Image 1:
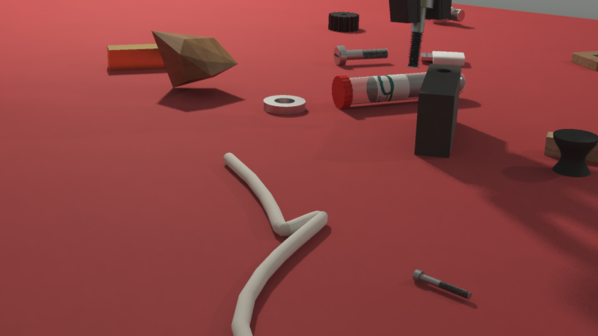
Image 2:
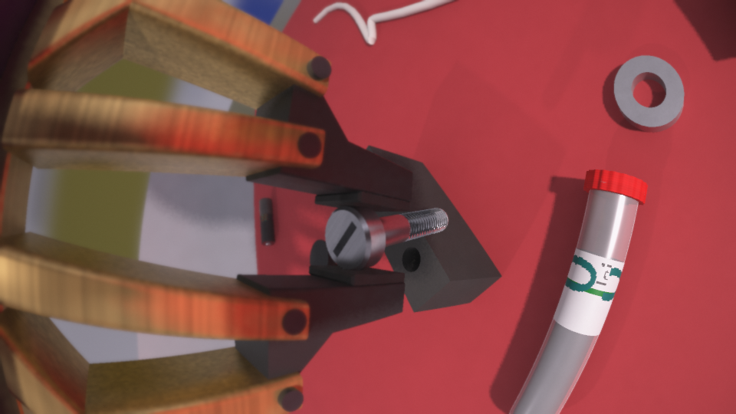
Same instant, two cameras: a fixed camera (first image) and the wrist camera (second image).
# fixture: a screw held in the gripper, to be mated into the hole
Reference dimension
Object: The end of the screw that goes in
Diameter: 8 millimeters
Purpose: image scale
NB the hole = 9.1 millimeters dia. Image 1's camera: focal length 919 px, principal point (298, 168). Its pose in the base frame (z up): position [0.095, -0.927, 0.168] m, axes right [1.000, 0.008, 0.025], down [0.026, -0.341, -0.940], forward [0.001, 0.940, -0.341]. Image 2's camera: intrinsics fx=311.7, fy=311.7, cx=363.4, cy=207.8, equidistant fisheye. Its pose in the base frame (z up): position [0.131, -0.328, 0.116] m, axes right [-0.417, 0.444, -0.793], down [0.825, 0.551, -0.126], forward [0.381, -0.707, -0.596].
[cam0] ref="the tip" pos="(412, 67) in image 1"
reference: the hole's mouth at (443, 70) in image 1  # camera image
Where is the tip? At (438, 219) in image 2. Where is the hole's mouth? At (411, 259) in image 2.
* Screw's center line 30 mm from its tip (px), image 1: (419, 17)
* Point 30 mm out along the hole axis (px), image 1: (447, 21)
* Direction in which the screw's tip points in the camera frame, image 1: [-0.11, 0.99, 0.10]
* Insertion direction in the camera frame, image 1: [-0.03, 0.94, 0.34]
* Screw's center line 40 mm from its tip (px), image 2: (349, 239)
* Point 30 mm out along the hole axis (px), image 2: (339, 257)
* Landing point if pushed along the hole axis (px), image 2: (440, 220)
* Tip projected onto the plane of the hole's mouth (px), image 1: (412, 69)
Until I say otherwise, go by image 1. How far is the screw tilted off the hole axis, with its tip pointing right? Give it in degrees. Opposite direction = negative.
-3
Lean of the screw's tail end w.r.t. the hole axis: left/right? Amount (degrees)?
Right, 3°
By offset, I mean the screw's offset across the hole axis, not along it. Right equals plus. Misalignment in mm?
-18 mm
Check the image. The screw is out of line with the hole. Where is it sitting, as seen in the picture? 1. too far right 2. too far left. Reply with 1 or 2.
2
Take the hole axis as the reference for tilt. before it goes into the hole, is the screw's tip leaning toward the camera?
yes
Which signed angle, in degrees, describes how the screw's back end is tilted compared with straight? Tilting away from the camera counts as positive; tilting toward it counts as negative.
+15°
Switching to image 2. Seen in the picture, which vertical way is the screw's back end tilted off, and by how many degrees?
Down, 12°
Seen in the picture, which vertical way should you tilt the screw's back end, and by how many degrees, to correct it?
Up, 12°
